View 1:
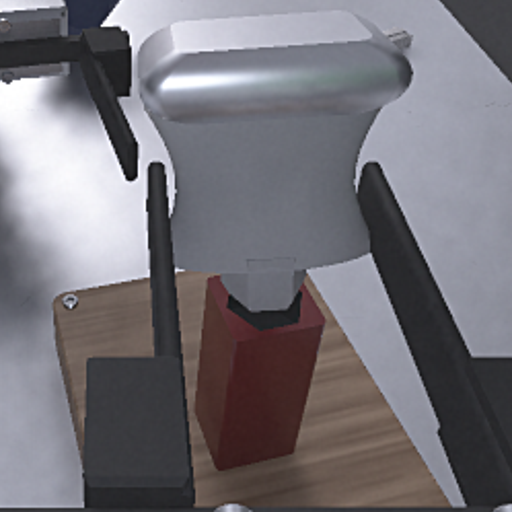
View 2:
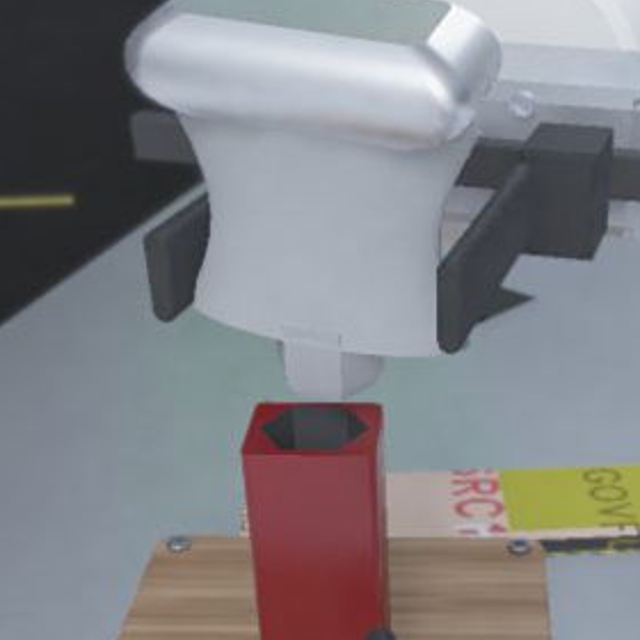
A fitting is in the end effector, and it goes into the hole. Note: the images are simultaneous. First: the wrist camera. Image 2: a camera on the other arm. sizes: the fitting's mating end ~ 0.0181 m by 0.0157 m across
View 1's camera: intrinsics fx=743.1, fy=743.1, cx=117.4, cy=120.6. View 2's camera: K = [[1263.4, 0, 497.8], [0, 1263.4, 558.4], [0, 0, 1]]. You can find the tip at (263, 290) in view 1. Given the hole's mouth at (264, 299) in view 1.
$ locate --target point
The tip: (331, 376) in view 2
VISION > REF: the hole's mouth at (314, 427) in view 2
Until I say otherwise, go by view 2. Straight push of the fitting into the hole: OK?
No. Tilt the fitting's tail end 10° away from the camera, pivoting on its tip. Twist it 14° counterclockwise, as seen from its tail end. Move the fitting 3.3 mm left and 3.3 mm toward the camera. Then push it straight in.
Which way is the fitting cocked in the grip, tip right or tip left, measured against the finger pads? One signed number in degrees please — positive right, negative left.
-4
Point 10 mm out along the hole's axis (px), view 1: (270, 268)
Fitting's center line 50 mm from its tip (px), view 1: (266, 74)
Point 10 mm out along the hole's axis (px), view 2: (310, 371)
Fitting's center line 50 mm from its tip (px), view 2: (318, 71)
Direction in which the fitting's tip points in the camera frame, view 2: [-0.06, 0.73, 0.68]
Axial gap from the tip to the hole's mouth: 7.5 mm
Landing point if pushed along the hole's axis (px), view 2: (333, 417)
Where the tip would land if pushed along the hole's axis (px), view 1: (259, 314)
